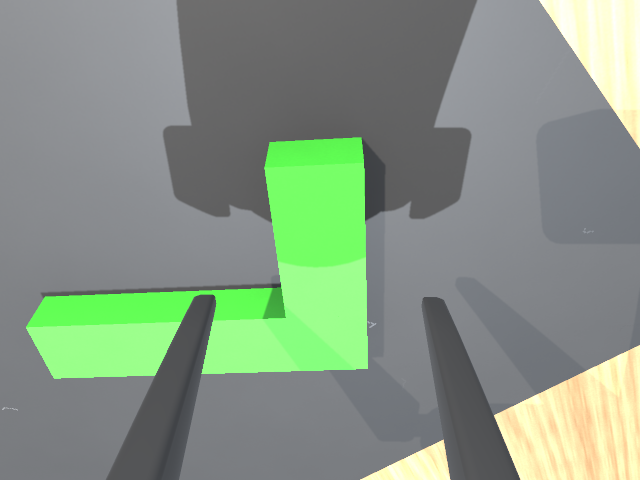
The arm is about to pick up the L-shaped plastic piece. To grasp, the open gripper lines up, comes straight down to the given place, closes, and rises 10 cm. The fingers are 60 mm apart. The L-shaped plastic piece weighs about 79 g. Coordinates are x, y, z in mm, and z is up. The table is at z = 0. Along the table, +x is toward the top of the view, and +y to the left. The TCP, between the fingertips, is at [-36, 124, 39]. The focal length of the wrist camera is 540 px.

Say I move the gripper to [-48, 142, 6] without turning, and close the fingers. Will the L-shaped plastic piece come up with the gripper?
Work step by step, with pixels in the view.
Open fingertips: [185, 260] and [355, 262]
Their height above the table: 6 mm
Way in: a finger hits the L-shaped plastic piece at [366, 276].
Answer: No

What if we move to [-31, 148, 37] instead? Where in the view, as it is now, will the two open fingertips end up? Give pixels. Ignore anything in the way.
[132, 282] and [340, 284]

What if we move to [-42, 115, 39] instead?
[251, 314] and [453, 317]

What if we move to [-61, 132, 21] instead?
[209, 318] and [383, 320]

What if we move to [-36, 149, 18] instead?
[150, 256] and [336, 258]

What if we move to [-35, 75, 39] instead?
[386, 299] and [595, 301]
